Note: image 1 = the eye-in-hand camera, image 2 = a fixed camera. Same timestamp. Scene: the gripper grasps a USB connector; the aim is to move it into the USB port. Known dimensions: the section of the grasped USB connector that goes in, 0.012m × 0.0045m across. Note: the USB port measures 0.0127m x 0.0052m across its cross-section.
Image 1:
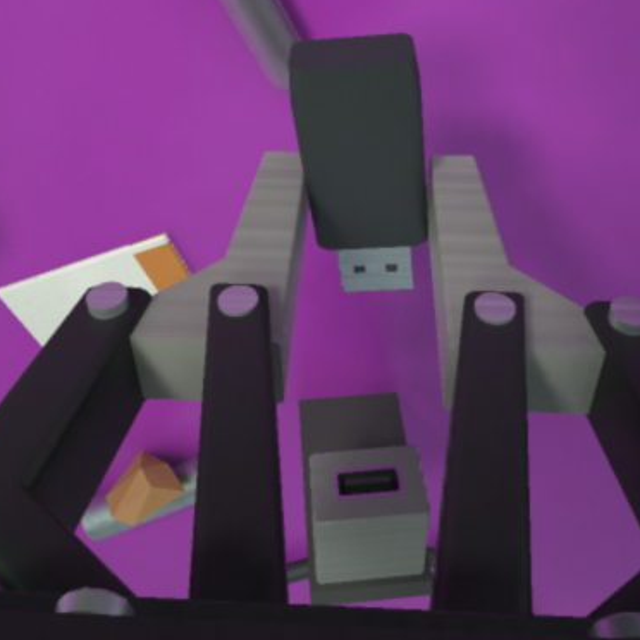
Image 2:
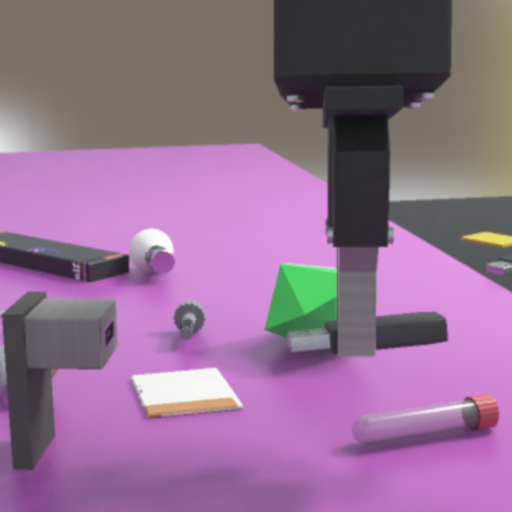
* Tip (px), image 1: (378, 281)
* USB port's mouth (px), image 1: (368, 481)
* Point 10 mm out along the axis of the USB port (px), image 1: (369, 452)
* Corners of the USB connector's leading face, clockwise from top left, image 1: (343, 272), (412, 269), (413, 289), (342, 292)
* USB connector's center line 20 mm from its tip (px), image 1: (368, 195)
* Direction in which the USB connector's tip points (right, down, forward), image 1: [0.11, 0.77, 0.63]
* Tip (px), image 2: (288, 341)
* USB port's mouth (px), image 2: (109, 333)
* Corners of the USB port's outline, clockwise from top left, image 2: (113, 319), (113, 335), (105, 347), (104, 331)
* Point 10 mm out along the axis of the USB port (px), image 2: (141, 333)
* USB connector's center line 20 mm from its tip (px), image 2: (354, 335)
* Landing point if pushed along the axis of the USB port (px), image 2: (109, 339)
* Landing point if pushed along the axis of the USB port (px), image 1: (371, 474)
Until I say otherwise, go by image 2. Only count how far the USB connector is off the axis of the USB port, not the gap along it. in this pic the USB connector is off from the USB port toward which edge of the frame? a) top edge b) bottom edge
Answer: b
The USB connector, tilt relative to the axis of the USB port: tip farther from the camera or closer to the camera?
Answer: Closer
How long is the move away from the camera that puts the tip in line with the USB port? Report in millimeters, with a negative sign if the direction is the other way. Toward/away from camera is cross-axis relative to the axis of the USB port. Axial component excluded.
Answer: 0.4
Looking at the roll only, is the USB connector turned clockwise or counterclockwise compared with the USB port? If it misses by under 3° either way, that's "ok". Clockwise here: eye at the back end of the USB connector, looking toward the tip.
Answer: Clockwise
